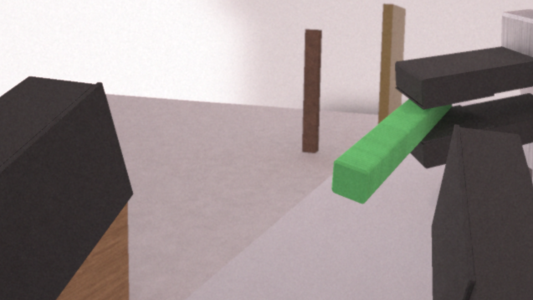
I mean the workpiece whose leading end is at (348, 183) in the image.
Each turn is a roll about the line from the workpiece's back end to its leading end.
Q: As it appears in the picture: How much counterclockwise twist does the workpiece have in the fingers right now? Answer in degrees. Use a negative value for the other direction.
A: -10
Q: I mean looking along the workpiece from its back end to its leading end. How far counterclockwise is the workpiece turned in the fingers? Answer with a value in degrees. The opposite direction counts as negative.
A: 10
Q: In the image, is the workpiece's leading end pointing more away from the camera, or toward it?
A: Toward
